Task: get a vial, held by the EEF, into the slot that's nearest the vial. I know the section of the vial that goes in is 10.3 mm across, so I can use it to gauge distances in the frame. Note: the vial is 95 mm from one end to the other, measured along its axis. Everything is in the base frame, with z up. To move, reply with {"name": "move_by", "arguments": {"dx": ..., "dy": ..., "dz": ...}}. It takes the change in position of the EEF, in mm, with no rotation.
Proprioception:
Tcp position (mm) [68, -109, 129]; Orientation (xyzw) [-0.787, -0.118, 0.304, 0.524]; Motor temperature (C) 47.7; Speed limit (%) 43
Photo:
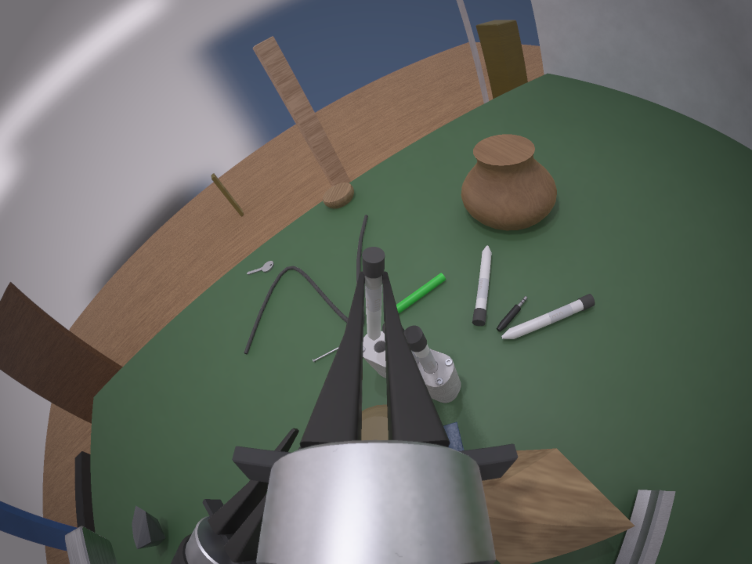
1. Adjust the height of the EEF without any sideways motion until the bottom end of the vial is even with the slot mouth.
{"name": "move_by", "arguments": {"dx": 0, "dy": 0, "dz": -13}}
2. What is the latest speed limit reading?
43%
